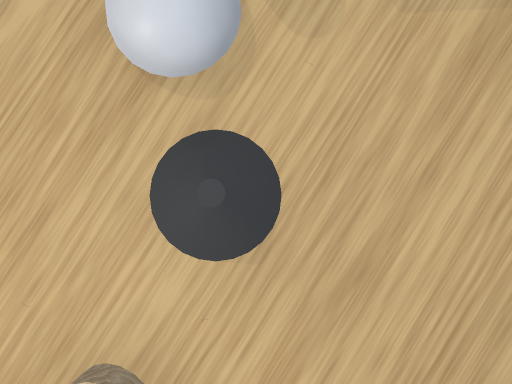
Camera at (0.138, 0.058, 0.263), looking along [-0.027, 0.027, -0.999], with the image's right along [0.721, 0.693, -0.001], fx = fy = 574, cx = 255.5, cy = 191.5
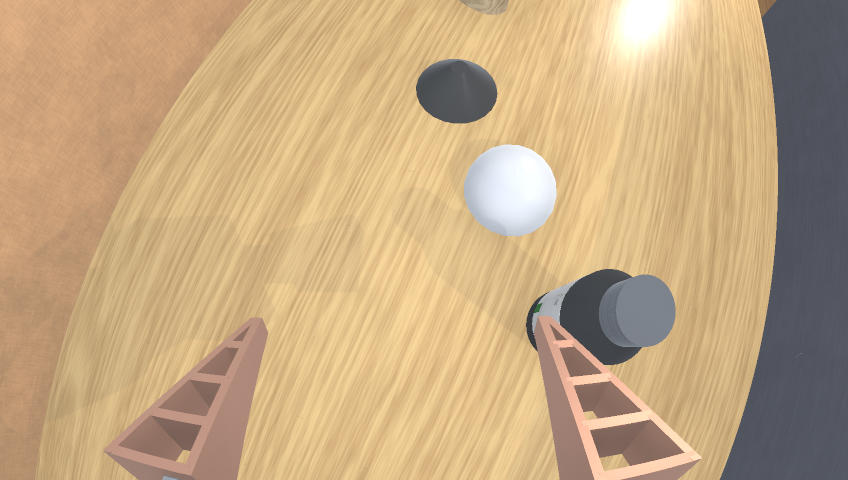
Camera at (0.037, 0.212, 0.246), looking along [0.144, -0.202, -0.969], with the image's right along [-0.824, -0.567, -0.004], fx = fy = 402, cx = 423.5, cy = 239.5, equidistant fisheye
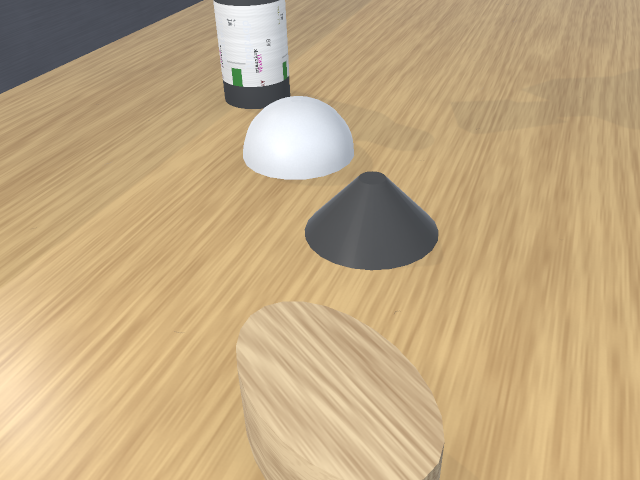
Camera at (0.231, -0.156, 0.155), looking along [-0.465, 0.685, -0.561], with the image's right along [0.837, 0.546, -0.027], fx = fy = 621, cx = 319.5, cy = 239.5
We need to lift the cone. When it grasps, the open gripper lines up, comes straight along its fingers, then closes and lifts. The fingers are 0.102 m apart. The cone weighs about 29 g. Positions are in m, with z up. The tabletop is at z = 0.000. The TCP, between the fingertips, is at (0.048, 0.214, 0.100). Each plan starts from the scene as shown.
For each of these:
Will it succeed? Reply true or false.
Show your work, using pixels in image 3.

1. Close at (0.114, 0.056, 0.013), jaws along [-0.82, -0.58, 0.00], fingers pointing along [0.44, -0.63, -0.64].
Open fingertips: (254, 202) and (480, 192)
Their height above the table: 0.013 m
Way in: clear.
The fingers overlap it by 0.009 m from their tips.
They meet a corner or a slope.
That's too steep for friction to hold.
Answer: false

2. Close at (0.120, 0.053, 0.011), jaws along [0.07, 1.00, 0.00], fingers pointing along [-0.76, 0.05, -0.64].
Open fingertips: (304, 264) and (430, 164)
Their height above the table: 0.011 m
Way in: clear.
The fingers overlap it by 0.014 m from their tips.
They meet a corner or a slope.
That's too steep for friction to hold.
Answer: false
